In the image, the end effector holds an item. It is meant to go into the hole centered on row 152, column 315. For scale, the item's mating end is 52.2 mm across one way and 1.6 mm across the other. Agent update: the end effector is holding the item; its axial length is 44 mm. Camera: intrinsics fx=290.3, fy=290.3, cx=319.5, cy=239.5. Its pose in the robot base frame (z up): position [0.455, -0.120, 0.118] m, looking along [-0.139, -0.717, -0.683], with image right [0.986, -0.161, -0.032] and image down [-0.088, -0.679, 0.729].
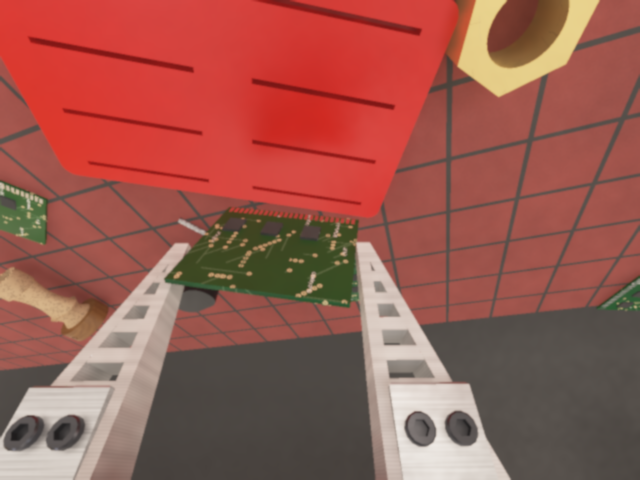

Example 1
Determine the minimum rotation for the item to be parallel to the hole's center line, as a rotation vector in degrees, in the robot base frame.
[14, 5, 0]
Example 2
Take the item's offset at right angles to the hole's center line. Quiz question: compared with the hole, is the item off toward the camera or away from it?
Away from it
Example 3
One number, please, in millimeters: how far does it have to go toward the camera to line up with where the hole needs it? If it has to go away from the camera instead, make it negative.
+14.1 mm
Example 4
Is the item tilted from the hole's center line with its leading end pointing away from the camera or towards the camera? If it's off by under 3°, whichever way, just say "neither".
Away
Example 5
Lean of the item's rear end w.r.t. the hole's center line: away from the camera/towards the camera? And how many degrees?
Towards, 12°
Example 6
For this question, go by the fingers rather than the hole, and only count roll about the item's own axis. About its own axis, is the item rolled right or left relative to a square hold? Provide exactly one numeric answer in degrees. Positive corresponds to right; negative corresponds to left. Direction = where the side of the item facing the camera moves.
1
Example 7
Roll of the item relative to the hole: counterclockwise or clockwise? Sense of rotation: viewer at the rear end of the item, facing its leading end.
Counterclockwise
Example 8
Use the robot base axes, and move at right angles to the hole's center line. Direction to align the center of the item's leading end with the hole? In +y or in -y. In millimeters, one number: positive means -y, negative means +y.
-11.6
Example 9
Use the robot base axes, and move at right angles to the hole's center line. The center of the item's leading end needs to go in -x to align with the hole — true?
No
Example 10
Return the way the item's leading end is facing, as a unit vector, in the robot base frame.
[0.09, -0.24, -0.97]
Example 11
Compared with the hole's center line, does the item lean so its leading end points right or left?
Right
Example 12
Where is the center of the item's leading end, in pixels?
(292, 214)
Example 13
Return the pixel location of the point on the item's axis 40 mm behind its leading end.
(258, 282)
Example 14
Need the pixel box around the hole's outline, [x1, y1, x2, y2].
[252, 139, 375, 164]
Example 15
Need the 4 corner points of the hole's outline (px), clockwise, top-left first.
(252, 139), (375, 160), (374, 164), (252, 144)
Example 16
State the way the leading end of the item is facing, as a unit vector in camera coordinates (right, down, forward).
[0.16, -0.55, 0.82]
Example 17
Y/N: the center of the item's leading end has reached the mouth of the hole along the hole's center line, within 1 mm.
No
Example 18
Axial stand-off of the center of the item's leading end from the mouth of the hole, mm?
24.7 mm
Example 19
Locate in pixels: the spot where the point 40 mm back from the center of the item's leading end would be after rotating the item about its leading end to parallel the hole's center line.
(279, 303)
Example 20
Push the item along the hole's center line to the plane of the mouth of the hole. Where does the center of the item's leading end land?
(297, 178)
